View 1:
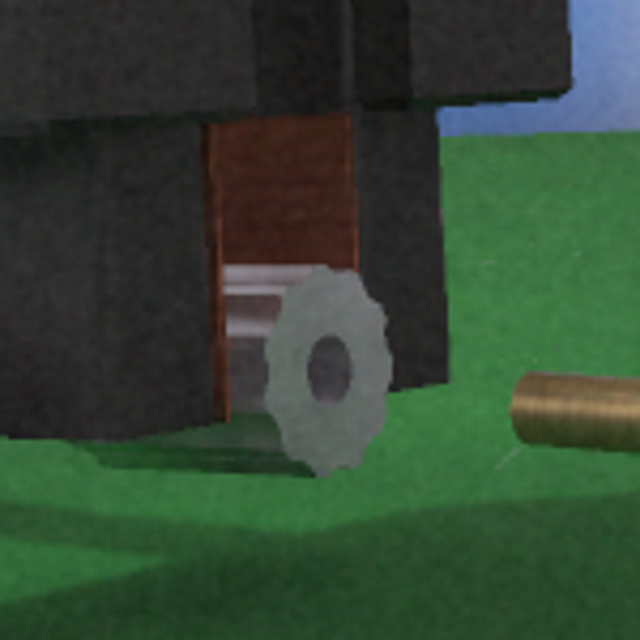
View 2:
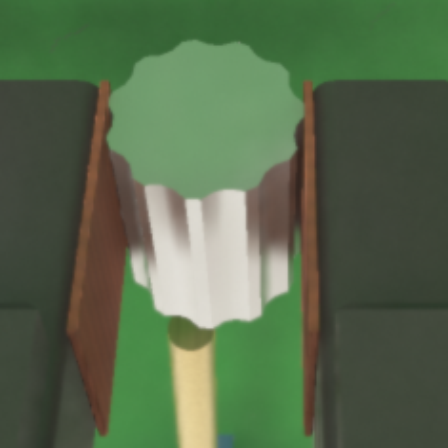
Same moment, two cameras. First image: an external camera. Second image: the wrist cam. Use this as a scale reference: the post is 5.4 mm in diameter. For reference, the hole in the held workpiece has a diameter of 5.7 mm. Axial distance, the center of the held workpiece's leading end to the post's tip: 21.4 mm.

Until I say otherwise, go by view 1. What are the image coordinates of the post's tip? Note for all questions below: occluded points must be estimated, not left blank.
[532, 407]
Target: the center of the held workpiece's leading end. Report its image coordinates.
[329, 370]
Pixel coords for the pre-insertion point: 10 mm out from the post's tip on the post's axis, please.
[423, 399]
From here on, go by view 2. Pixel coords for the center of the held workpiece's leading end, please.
[215, 249]
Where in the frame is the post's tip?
[191, 328]
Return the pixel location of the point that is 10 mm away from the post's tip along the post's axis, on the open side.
[188, 289]
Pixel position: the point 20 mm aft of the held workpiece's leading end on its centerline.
[206, 129]
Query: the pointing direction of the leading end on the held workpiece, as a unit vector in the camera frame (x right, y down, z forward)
[0.00, 0.67, 0.74]
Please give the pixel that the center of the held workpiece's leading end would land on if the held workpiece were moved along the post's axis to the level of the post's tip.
[217, 338]
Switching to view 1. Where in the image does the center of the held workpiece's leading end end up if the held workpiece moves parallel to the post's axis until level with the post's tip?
[555, 387]
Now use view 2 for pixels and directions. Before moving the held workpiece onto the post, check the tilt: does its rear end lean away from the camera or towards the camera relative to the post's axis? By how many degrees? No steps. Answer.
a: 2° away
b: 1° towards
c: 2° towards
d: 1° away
a
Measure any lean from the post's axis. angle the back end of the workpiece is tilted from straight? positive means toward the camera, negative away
-2°
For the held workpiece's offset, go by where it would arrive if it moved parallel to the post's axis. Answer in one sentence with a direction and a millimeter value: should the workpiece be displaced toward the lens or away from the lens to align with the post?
It should be displaced 1.4 mm away from the lens.
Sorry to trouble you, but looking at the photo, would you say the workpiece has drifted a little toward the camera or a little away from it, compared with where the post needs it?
toward
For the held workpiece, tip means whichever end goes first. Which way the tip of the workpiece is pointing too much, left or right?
It points too much to the right.
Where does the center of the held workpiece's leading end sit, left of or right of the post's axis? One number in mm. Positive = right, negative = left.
+2.9
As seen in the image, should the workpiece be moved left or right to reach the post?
Left
